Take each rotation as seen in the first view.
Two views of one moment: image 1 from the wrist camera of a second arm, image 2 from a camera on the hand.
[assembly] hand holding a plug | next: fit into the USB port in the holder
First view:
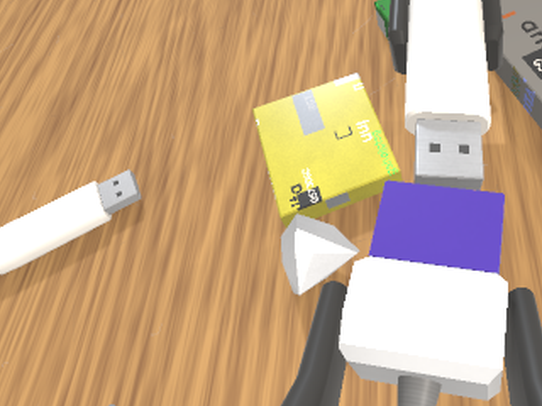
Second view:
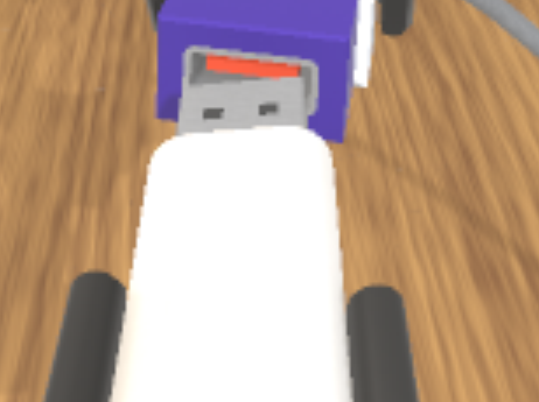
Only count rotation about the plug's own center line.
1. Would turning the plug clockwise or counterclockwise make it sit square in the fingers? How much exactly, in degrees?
9° counterclockwise
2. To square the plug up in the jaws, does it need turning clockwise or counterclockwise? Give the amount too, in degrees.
9° counterclockwise
